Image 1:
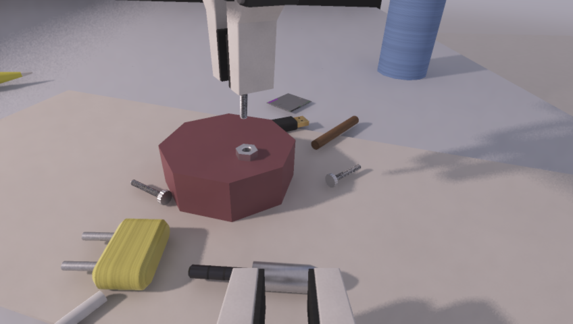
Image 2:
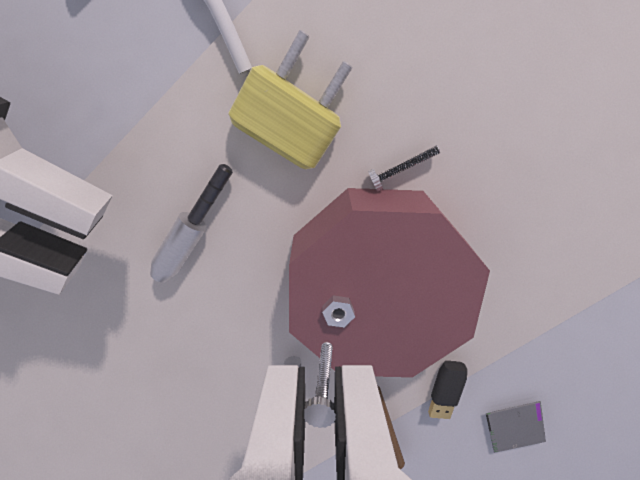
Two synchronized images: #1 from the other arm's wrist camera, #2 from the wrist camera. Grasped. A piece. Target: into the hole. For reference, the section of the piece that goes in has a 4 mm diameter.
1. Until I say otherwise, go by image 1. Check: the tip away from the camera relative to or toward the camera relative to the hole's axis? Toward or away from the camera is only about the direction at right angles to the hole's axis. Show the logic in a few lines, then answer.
Image 1: tip at (243, 117), hole at (246, 149)
Image 2: tip at (327, 346), hole at (338, 314)
Let g be the gap along the axis, d the offset away from image 1's camera, and s the offset to the right in image 1
s ≈ -1.1 mm
In image 1 it looks 17.5 mm out along the axis: 0.85 g + 0.52 d = 17.5
In image 2 it looks -4.9 mm across the axis (right is positive): 0.86 d - 0.51 s = -4.9
Solving: g = 24.5 mm, d = -6.4 mm
Final answer: Toward

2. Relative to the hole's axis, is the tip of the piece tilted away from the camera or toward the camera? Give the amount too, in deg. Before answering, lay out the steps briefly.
If it were straight, the piece would be seen about 64° from end-on
It's seen about 60° from end-on
Its rear end leans 64 - 60 = 4° toward the camera, so its tip points away from the camera
Final answer: Away, 4°
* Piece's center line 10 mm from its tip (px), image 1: (243, 100)
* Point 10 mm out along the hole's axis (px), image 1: (246, 134)
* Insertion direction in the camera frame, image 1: [-0.04, 0.83, 0.55]
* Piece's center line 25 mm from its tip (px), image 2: (320, 402)
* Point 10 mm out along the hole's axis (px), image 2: (339, 329)
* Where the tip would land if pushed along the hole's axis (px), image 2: (326, 307)
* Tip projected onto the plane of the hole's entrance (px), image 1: (245, 154)

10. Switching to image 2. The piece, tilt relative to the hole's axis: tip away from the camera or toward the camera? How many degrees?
0°

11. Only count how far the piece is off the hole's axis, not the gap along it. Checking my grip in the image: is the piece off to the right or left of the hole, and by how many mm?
Left, 5.1 mm

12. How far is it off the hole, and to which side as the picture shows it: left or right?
5.1 mm to the left
